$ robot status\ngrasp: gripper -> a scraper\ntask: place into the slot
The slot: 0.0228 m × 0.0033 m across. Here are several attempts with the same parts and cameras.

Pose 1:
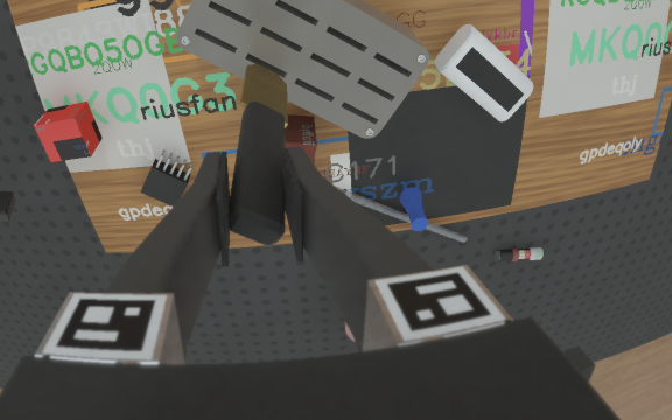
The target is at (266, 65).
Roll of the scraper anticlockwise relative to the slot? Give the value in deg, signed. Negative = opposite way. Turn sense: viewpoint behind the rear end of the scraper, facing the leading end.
0

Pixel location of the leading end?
(267, 69)

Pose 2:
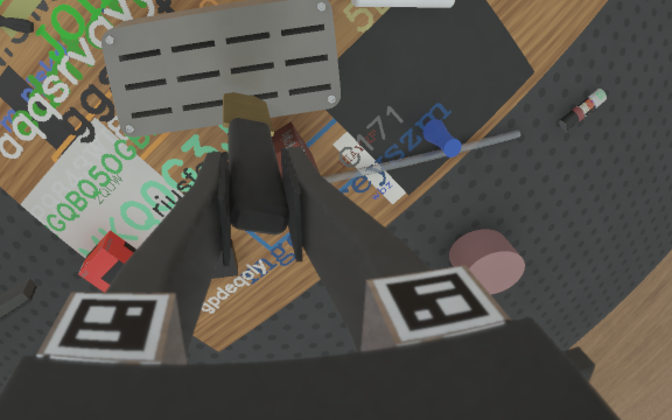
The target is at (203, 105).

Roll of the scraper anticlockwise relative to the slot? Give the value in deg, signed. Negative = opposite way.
-21

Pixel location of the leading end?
(243, 95)

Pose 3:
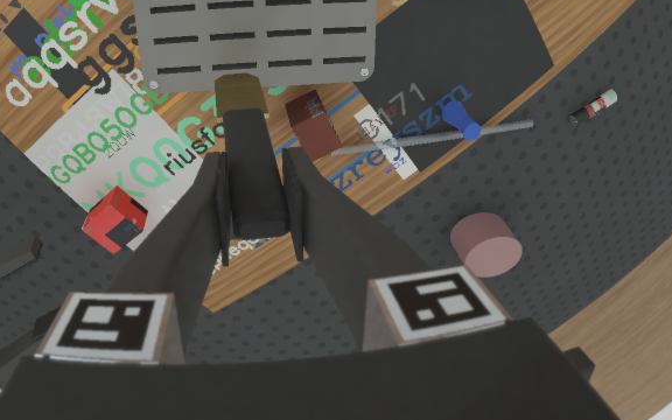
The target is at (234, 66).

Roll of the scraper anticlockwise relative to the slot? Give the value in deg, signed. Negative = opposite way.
0

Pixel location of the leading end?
(235, 74)

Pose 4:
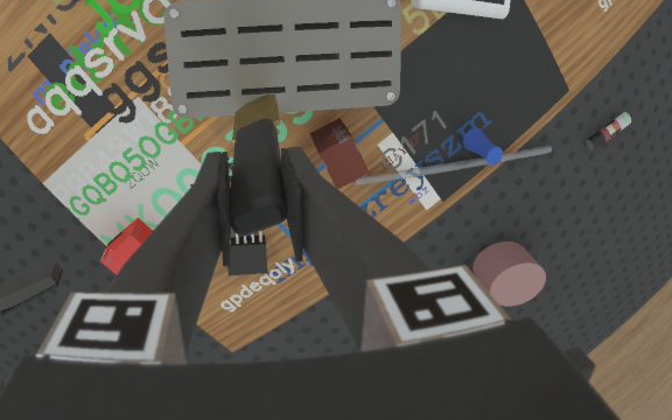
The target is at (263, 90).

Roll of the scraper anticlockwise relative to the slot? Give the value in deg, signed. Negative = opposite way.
23

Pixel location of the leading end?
(255, 100)

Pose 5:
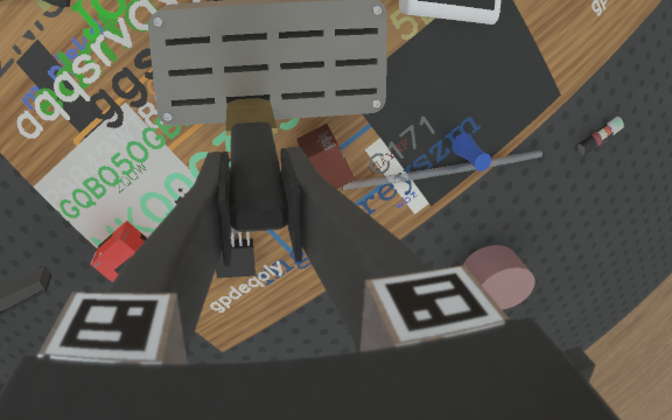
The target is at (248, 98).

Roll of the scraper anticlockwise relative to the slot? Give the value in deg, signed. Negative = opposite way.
0

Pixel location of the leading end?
(248, 99)

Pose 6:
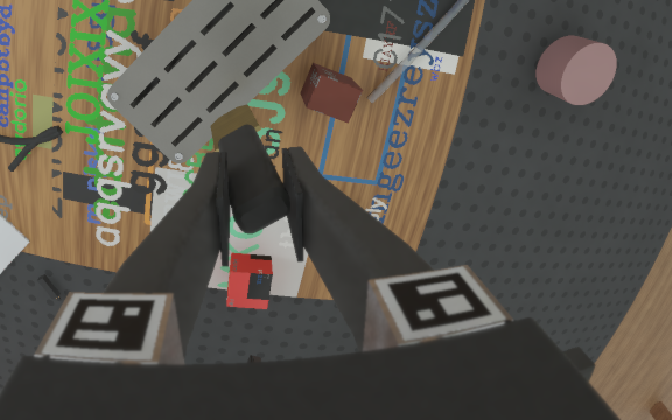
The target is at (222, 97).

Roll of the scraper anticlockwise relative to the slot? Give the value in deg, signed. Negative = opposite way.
-16

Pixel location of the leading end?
(228, 112)

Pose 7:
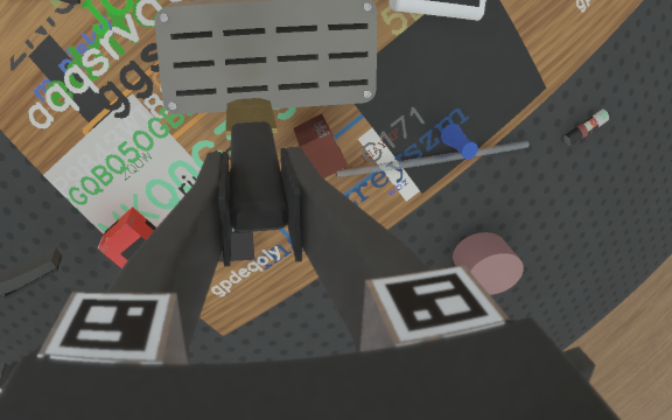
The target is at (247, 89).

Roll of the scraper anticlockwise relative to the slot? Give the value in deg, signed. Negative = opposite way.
0

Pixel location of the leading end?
(248, 99)
